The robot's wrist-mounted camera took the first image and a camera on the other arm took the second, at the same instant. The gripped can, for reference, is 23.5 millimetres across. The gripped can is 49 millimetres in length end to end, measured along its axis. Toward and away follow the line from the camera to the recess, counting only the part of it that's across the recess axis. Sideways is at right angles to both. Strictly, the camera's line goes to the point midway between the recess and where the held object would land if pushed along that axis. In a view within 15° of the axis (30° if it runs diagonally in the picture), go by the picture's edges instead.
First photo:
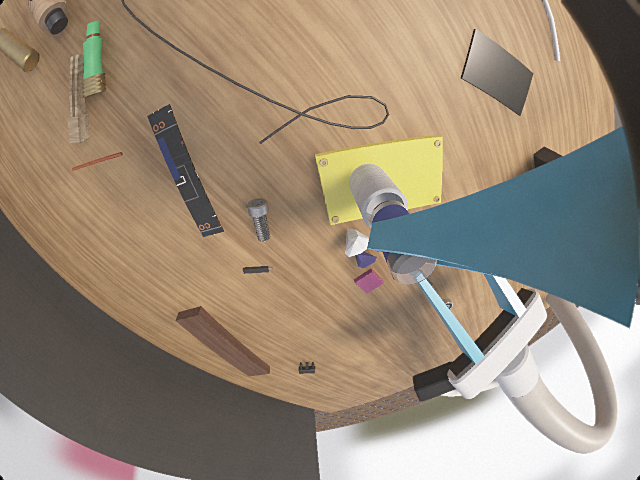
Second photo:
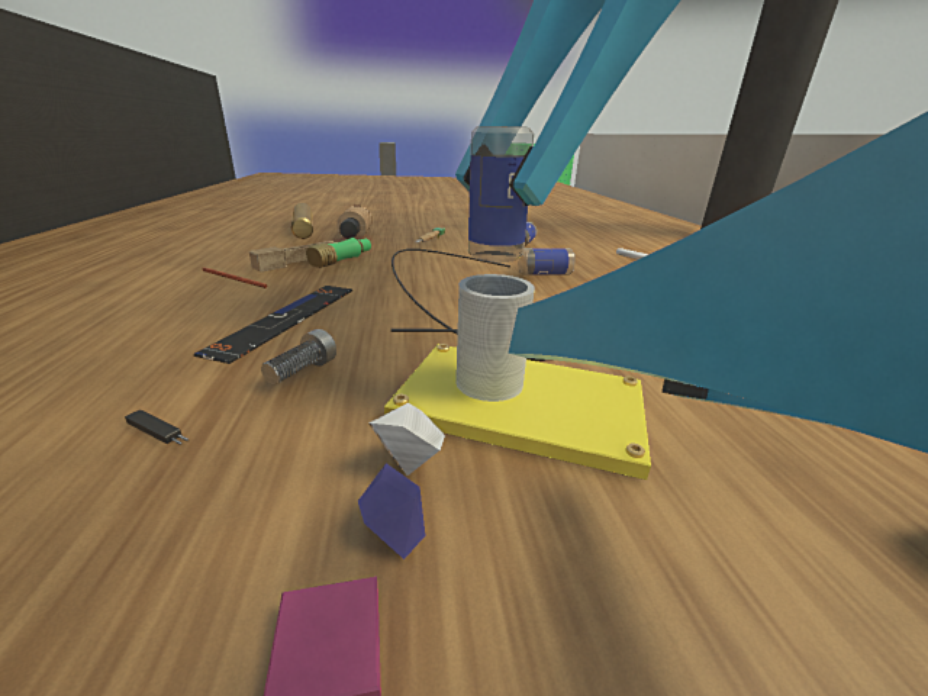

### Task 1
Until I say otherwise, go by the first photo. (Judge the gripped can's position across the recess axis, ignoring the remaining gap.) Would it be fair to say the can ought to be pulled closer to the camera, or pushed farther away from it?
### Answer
pushed

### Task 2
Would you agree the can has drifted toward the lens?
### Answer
Yes

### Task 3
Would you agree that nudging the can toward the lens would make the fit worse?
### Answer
Yes
